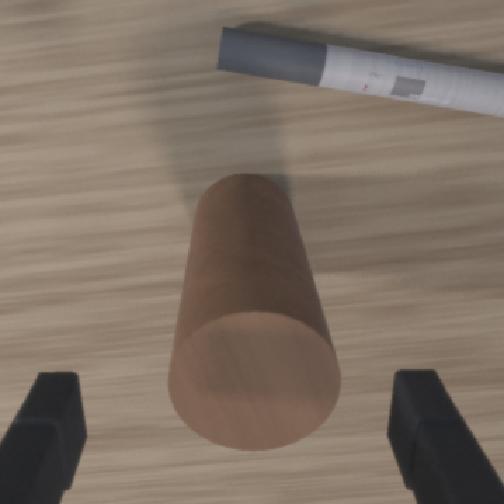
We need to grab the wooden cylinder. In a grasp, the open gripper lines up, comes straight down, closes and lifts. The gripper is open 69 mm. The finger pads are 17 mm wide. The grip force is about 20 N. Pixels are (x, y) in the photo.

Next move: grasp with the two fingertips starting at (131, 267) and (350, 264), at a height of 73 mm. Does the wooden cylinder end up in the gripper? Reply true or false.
true
